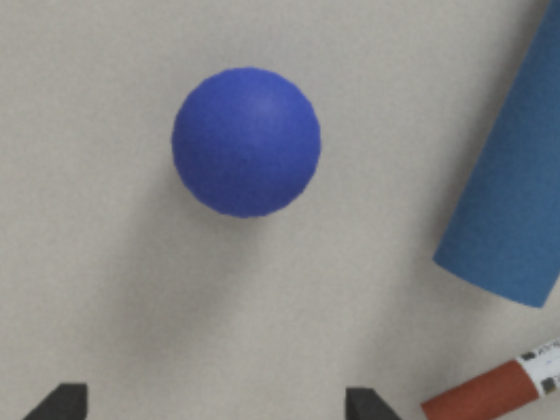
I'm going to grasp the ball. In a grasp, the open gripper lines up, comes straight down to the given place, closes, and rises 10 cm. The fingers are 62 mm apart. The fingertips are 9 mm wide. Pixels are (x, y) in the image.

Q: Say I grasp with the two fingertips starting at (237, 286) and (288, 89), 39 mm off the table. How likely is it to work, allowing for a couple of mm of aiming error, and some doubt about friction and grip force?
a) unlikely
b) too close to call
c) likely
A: b
